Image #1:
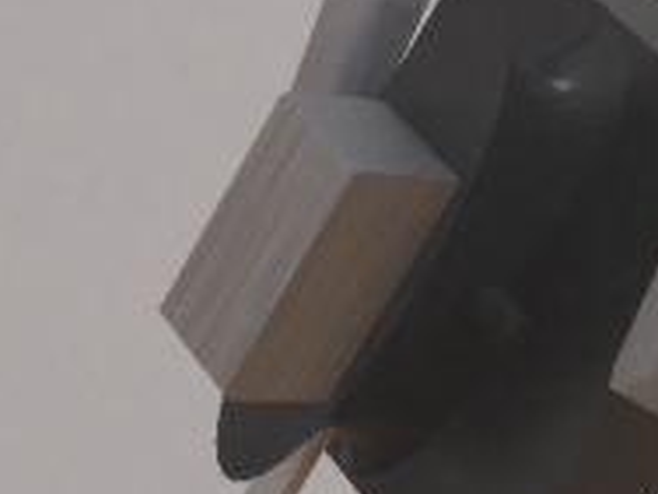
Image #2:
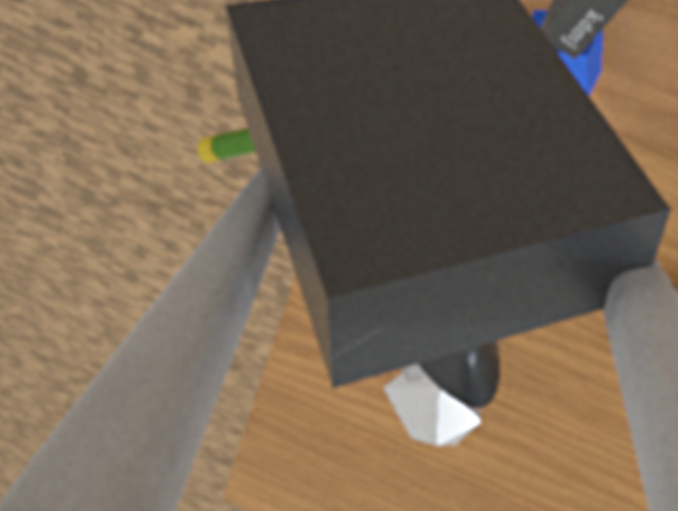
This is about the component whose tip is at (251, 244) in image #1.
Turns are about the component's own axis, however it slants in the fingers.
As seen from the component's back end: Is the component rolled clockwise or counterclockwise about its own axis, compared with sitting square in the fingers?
counterclockwise
